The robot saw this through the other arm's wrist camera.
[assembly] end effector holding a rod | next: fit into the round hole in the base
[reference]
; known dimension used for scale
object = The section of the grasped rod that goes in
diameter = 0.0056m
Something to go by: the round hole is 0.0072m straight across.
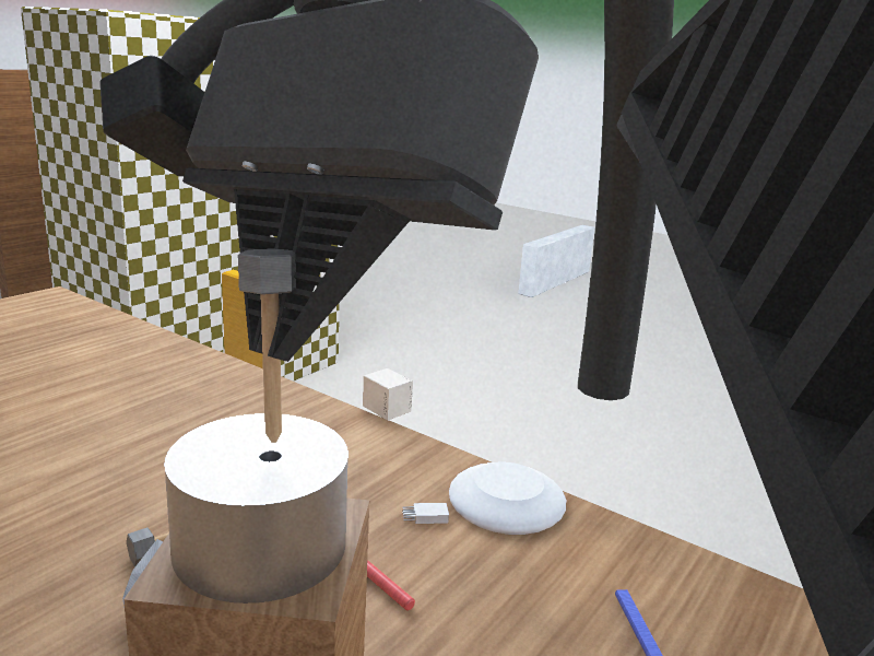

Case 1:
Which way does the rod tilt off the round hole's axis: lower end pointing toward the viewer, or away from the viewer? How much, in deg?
Toward, 8 degrees

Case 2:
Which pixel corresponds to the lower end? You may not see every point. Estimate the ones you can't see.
(273, 441)

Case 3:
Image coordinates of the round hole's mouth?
(270, 456)

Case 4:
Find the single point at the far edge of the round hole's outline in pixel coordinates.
(270, 450)

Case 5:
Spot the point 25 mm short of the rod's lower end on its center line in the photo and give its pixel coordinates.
(271, 368)

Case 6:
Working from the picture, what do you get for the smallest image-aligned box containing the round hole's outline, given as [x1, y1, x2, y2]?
[259, 450, 281, 461]

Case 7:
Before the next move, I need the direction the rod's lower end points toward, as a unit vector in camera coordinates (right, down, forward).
[-0.02, 0.98, 0.21]

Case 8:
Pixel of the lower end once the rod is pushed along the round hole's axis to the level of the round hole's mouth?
(274, 456)
